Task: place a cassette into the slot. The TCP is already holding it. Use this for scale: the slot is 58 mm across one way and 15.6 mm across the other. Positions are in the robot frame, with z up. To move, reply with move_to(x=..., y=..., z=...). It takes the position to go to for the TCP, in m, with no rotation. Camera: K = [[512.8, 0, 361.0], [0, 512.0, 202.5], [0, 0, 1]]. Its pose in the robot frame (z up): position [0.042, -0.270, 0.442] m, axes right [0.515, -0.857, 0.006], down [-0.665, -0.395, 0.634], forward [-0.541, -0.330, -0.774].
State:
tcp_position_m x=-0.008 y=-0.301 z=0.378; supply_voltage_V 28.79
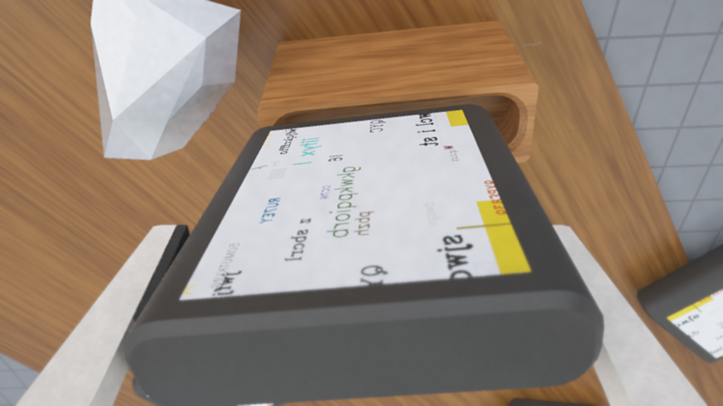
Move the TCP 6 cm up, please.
move_to(x=-0.008, y=-0.301, z=0.438)
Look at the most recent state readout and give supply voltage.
28.79 V
